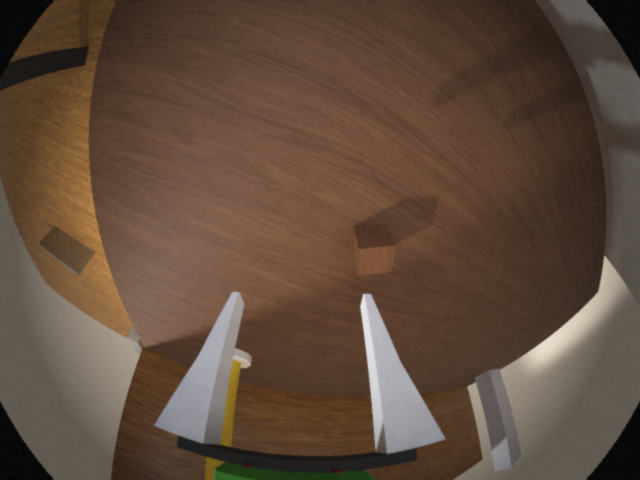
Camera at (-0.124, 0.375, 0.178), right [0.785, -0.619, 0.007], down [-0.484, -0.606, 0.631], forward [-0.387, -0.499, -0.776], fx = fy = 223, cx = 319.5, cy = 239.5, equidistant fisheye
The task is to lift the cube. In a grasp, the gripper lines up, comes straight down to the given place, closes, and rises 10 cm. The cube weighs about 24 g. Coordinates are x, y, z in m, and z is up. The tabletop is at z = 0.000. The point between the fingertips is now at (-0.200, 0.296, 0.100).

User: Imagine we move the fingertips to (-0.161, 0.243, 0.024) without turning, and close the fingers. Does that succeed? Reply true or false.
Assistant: true

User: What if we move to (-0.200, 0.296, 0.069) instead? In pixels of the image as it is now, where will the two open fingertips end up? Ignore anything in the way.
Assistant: (251, 262) and (356, 263)

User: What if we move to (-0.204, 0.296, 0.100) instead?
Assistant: (238, 299) and (357, 301)
